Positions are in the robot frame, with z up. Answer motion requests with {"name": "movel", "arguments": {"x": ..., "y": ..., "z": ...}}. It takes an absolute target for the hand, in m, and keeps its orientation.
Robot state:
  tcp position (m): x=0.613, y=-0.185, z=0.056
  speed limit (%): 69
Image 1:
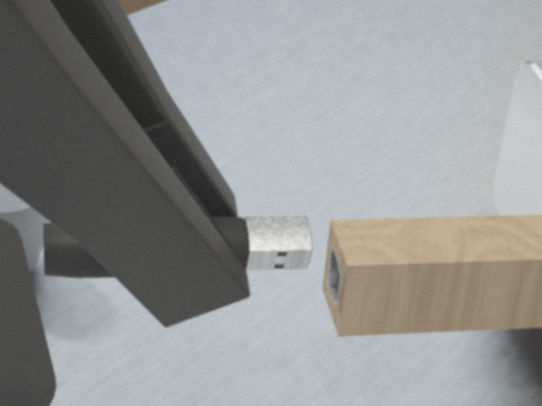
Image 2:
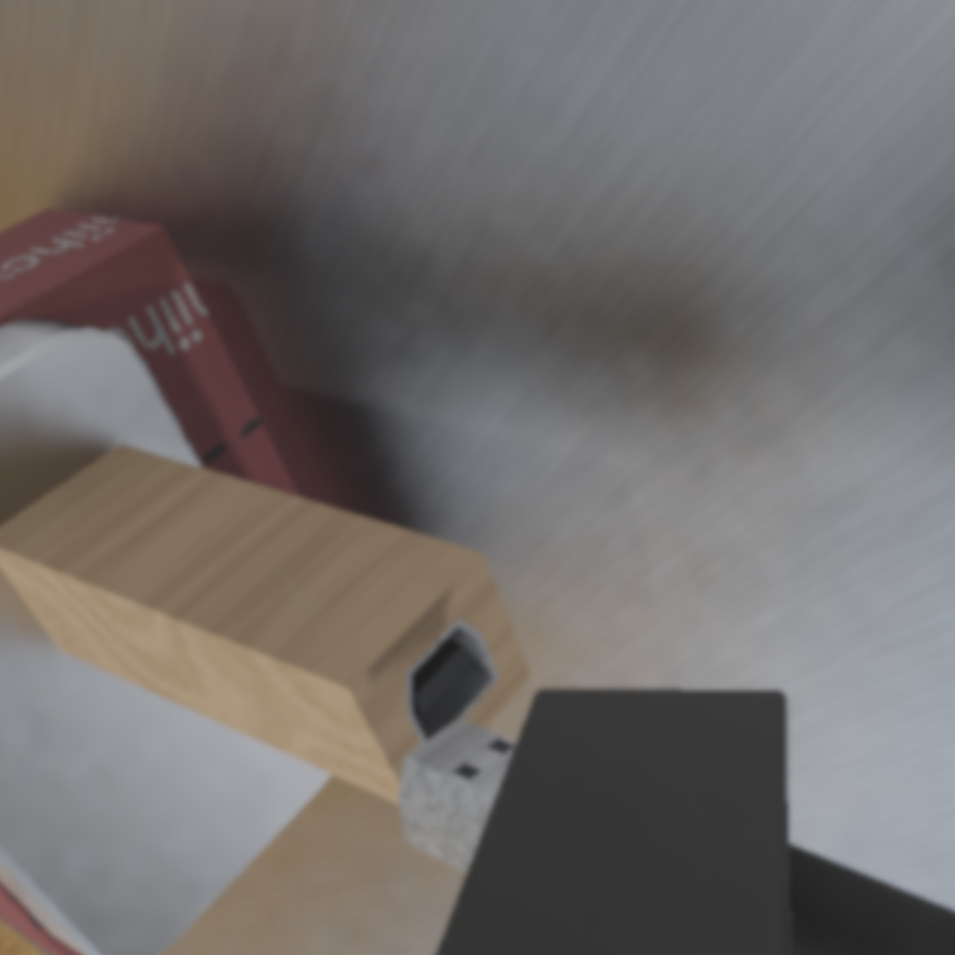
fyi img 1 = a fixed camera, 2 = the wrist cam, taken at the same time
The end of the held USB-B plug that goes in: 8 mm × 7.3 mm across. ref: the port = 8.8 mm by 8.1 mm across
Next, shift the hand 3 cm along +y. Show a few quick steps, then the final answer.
Now at x=0.613, y=-0.185, z=0.056
Move by x=0.000, y=0.030, z=0.000
x: 0.613 + 0.000 = 0.613
y: -0.185 + 0.030 = -0.155
z: 0.056 + 0.000 = 0.056
Answer: {"name": "movel", "arguments": {"x": 0.613, "y": -0.155, "z": 0.056}}
